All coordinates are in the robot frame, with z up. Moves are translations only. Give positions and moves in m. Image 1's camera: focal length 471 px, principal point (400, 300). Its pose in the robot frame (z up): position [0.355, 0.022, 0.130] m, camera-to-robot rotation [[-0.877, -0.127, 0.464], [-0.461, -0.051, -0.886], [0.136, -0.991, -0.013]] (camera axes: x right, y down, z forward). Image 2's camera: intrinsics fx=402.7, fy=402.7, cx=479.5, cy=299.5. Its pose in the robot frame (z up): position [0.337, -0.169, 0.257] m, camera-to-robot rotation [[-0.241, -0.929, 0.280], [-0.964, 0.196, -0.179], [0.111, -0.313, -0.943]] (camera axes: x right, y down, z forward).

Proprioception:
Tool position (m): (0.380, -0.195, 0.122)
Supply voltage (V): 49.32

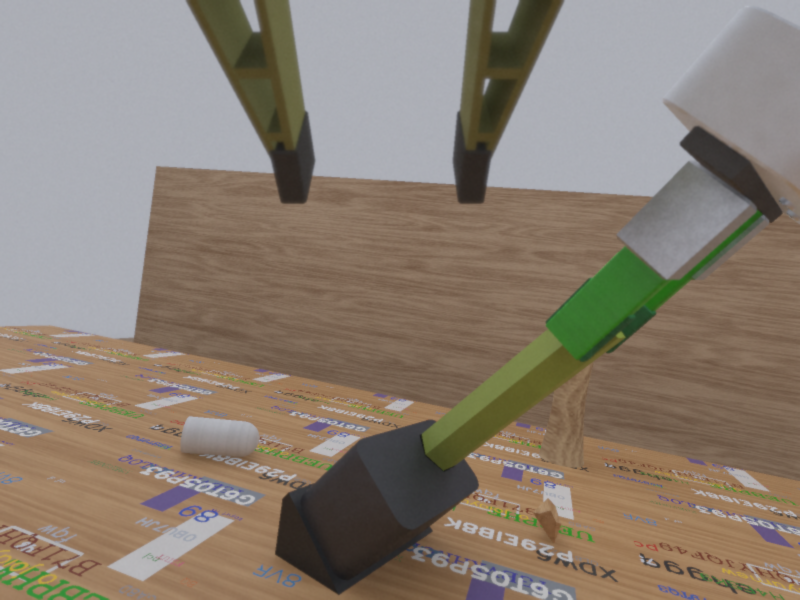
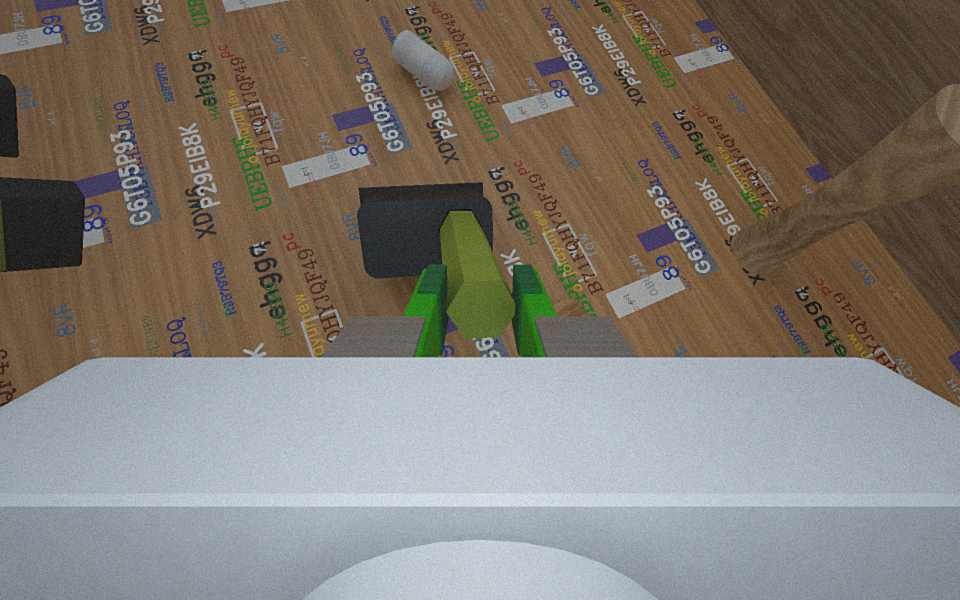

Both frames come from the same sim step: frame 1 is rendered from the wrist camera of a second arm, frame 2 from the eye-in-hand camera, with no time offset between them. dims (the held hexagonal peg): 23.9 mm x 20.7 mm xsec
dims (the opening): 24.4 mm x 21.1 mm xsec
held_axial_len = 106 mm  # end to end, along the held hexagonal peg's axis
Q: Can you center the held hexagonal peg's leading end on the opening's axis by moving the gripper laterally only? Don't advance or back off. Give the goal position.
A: (0.380, -0.195, 0.122)
